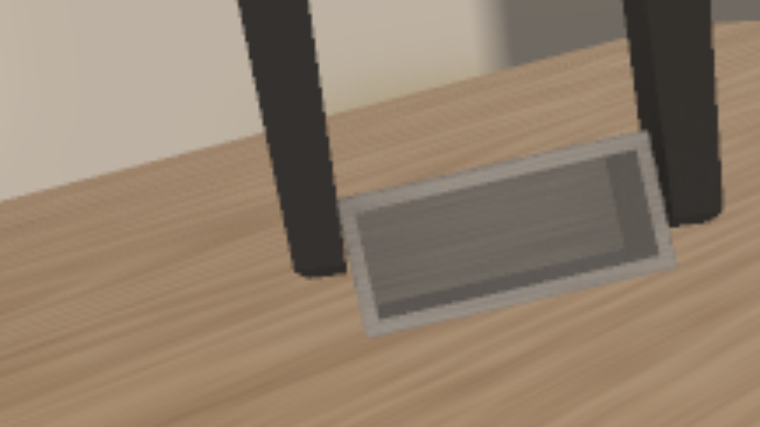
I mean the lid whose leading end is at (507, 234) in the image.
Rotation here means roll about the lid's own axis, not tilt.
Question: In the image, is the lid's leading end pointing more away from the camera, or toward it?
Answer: Toward
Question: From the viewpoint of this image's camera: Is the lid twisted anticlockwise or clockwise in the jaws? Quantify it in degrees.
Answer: Anticlockwise, 5°
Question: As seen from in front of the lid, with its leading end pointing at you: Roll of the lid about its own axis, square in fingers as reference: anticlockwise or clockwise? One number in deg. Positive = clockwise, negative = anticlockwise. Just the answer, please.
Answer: -5
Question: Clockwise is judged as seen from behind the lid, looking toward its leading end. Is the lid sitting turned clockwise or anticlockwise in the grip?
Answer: Clockwise
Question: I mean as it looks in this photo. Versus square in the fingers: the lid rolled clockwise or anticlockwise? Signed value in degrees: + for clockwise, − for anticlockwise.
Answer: -5
